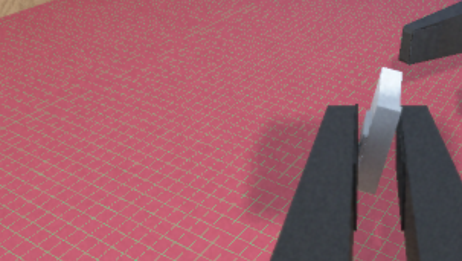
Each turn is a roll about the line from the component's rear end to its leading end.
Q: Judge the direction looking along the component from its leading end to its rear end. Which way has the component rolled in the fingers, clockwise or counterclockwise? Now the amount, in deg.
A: 14° counterclockwise
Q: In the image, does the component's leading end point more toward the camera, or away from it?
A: away
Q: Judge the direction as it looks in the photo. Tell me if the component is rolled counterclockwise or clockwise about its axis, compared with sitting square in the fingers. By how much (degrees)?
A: 14° clockwise
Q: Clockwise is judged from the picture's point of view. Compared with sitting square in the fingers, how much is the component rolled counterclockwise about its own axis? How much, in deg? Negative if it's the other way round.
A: -14
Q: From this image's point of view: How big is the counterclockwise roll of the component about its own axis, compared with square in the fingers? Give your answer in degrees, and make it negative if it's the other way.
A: -14
